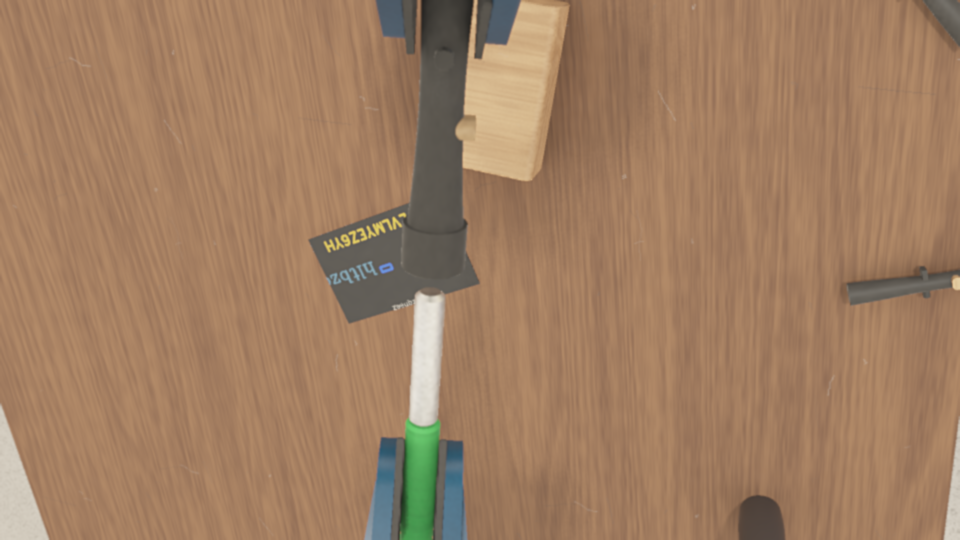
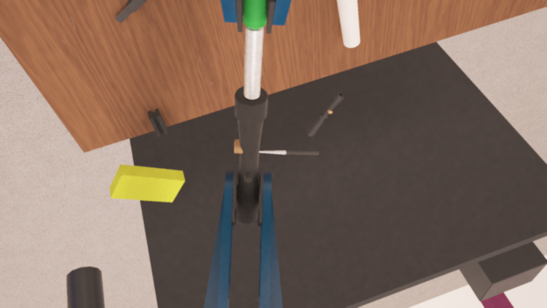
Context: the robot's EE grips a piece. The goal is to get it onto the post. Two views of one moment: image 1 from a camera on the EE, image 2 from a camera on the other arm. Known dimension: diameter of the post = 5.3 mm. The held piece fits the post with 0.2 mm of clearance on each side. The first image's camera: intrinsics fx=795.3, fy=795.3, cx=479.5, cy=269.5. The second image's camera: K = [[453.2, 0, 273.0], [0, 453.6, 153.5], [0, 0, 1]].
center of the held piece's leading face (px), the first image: (433, 266)
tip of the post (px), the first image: (430, 291)
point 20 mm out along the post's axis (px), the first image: (437, 180)
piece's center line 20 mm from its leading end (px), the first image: (438, 156)
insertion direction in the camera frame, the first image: [-0.08, 0.91, 0.41]
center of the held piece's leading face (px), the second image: (251, 95)
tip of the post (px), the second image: (251, 95)
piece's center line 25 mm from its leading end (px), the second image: (249, 146)
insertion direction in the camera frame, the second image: [0.07, -0.66, -0.75]
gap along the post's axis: 3 mm
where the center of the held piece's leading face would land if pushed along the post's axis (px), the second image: (251, 87)
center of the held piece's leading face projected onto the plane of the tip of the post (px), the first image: (432, 282)
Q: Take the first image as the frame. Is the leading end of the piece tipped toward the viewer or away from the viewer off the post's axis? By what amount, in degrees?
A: 1° away
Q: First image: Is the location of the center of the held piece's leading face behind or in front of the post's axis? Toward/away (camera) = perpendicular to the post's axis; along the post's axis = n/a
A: behind
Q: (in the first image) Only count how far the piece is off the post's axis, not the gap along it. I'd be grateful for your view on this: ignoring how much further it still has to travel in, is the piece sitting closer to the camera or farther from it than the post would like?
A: farther
